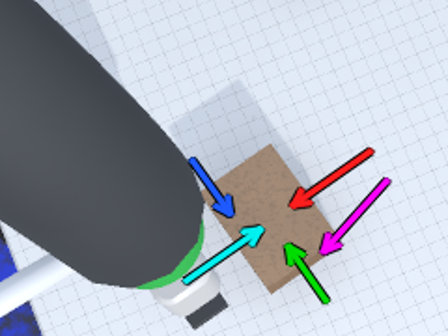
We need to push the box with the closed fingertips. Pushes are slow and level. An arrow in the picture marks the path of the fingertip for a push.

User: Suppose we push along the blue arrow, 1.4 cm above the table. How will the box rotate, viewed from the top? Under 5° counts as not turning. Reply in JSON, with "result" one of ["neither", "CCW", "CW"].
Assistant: {"result": "CCW"}
